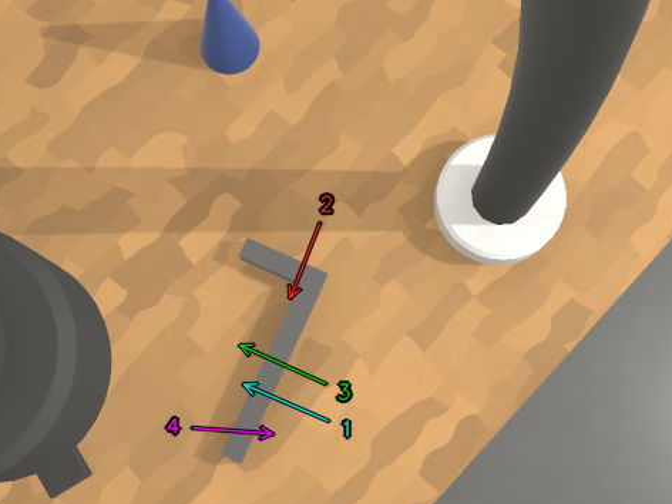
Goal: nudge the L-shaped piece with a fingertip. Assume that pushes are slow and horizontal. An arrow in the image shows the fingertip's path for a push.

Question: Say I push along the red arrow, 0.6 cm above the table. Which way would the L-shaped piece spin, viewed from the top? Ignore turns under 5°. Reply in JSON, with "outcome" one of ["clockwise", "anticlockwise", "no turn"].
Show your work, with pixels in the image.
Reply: The push goes from [319, 223] to [290, 297].
In the image, it goes mostly down.
The center of mass is at [275, 338].
The push's line passes through the center of mass.
Pushing down, through the center of mass, slides it with almost no turn.
Answer: {"outcome": "no turn"}
